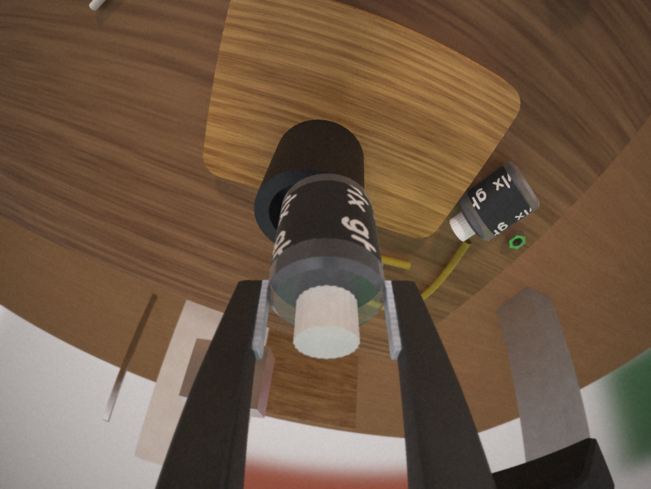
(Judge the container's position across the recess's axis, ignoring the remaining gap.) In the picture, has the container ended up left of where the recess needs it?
No
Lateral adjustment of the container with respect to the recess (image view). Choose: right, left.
Left
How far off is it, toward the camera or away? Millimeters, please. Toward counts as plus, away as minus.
+14 mm
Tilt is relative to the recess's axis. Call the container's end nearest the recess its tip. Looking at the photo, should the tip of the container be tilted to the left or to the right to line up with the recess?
To the right.
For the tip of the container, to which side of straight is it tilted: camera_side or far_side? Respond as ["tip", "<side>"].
["tip", "far_side"]
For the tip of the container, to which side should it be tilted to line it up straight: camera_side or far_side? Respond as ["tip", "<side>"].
["tip", "camera_side"]
